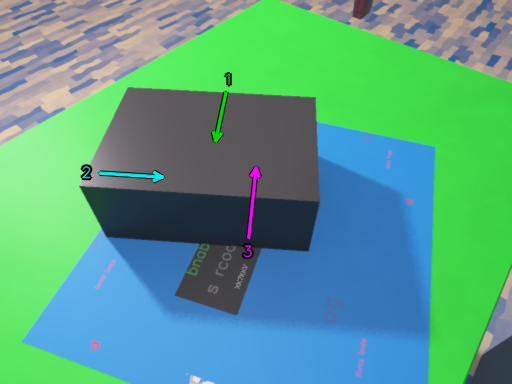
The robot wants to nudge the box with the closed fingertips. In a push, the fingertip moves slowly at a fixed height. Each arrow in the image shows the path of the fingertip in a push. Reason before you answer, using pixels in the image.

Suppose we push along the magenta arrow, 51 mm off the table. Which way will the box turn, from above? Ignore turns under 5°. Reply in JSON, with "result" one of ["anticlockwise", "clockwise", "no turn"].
Center of mass: [213, 165]
Path: [248, 237] to [256, 168]
Looking along the push, its line passes 47 mm right of the center of mass.
Pushing on the right turns it counterclockwise.
Answer: {"result": "anticlockwise"}
